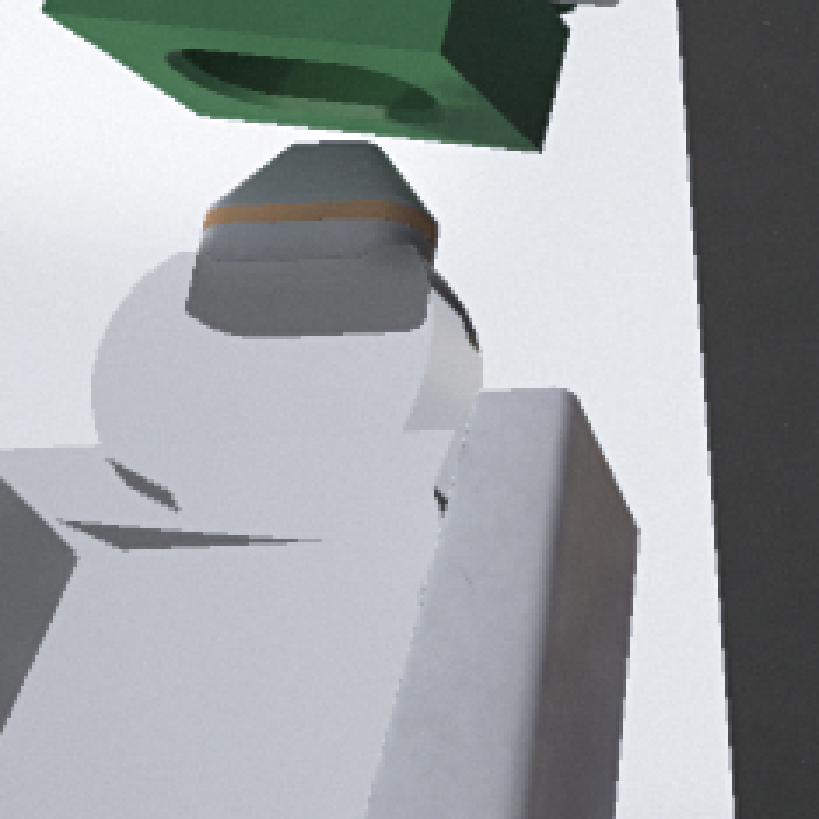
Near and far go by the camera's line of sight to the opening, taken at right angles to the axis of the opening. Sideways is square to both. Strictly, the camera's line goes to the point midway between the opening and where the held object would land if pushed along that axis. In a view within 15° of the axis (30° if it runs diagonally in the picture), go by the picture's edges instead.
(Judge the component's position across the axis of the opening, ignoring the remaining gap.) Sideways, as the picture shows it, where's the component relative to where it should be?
Too far right
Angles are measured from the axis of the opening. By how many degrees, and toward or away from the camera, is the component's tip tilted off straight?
12 degrees, away from the camera.
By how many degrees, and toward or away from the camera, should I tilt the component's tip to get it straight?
12 degrees, toward the camera.
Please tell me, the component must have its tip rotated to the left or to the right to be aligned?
To the right.
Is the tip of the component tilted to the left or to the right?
The tip is tilted to the left.
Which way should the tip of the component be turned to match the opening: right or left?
Right
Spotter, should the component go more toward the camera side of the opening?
Yes
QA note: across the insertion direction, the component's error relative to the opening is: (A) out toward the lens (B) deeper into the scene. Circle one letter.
B
